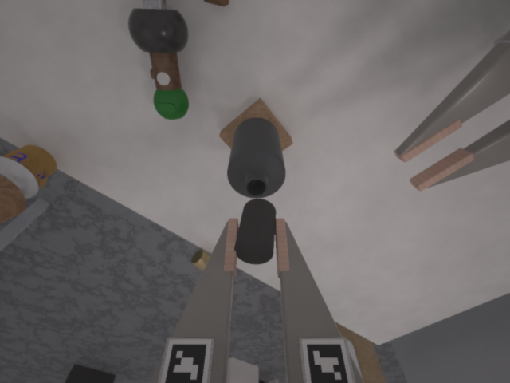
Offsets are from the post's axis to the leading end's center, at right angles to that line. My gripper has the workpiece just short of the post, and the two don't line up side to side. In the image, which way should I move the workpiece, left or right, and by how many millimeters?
Left, 1.6 mm
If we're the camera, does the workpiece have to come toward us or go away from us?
toward us
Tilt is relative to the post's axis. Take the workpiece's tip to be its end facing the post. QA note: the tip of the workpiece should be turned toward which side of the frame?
Left
